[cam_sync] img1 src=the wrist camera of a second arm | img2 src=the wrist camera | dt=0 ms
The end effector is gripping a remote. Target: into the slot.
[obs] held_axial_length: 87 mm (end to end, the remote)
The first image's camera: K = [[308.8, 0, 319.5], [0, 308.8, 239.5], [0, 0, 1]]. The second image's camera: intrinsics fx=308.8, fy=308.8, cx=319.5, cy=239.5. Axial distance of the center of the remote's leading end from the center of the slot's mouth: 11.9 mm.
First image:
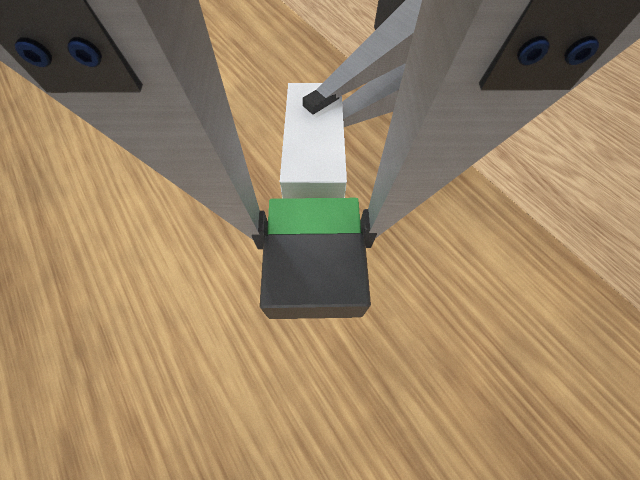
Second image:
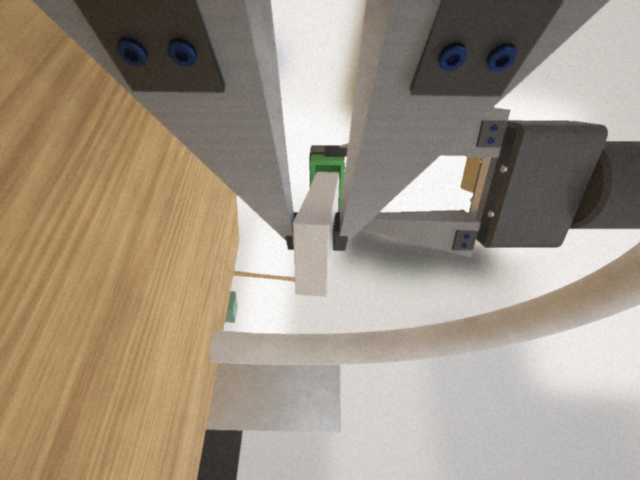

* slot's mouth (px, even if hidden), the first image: [314, 210]
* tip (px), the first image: [313, 191]
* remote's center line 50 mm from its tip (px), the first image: [314, 129]
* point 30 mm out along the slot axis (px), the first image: [313, 164]
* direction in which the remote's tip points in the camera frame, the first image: [0.00, 0.86, -0.51]
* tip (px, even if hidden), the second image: [327, 198]
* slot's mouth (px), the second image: [326, 192]
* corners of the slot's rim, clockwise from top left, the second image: [314, 165], [340, 165], [338, 217], [314, 216]
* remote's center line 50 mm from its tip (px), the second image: [319, 227]
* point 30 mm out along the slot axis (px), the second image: [328, 207]
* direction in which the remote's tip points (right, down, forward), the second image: [0.10, -0.43, 0.90]
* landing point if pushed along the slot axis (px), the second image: [327, 192]
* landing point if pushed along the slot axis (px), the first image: [313, 210]
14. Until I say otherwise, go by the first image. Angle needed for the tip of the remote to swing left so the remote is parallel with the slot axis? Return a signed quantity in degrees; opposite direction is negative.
-1
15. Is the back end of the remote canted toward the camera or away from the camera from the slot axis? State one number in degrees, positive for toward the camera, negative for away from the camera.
-6
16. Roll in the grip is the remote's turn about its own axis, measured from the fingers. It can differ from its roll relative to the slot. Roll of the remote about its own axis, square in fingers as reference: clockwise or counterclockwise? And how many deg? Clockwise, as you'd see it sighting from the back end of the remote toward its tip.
0°
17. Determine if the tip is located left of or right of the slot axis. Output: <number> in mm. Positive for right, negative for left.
-0.2
